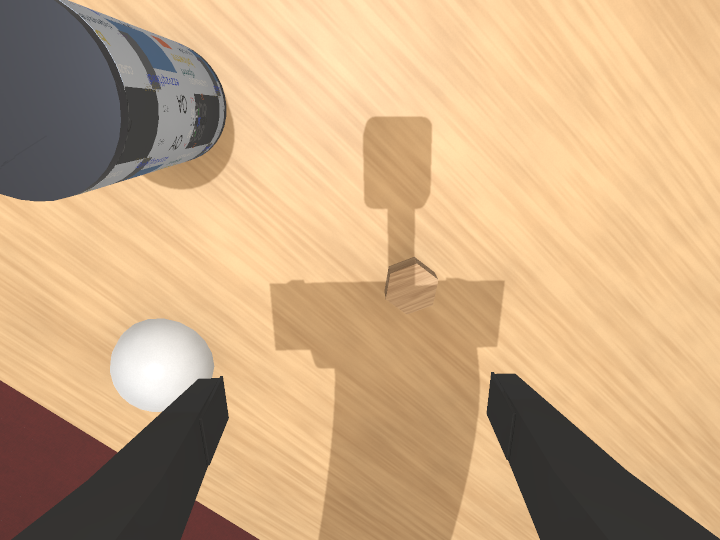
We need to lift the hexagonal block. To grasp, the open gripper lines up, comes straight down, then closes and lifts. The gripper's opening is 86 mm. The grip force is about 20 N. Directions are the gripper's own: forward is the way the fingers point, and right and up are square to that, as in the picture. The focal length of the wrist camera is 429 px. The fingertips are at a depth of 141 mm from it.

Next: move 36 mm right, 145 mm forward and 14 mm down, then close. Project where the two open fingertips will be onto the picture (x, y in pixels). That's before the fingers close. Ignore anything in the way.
(344, 275) and (475, 273)

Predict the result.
It's held firmly, and lifts cleanly.

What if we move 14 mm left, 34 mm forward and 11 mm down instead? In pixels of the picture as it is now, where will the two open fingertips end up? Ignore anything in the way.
(217, 368) and (427, 364)

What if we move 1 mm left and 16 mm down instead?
(229, 435) and (481, 431)

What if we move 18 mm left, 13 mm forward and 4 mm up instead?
(183, 364) and (428, 360)

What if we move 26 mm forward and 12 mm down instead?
(247, 381) and (466, 378)

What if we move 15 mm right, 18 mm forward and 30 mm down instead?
(285, 431) and (504, 427)

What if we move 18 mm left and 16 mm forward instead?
(189, 370) and (425, 366)

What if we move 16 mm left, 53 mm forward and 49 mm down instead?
(235, 414) and (413, 411)

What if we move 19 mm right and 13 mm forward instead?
(290, 373) and (530, 369)
